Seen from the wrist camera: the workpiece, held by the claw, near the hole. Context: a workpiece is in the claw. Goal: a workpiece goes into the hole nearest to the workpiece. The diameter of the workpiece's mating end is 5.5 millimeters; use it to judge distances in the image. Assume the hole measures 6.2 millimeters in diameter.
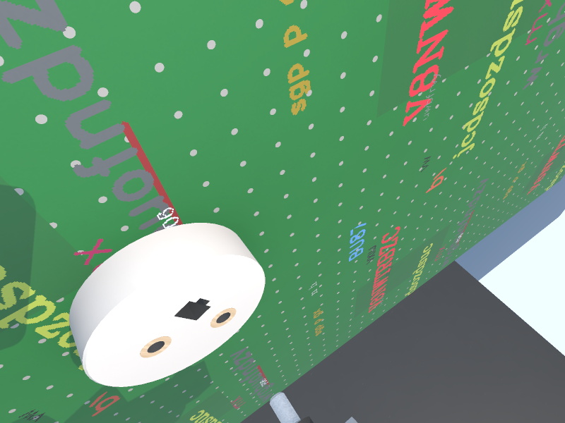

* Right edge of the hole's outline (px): [230, 313]
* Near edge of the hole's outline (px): [221, 314]
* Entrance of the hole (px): [223, 317]
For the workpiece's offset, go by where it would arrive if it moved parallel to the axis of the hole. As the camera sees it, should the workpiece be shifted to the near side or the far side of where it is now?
the far side
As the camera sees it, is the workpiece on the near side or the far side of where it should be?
the near side
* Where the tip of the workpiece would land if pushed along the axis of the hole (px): [222, 309]
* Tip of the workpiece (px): [275, 396]
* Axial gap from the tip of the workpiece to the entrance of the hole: 36.0 mm
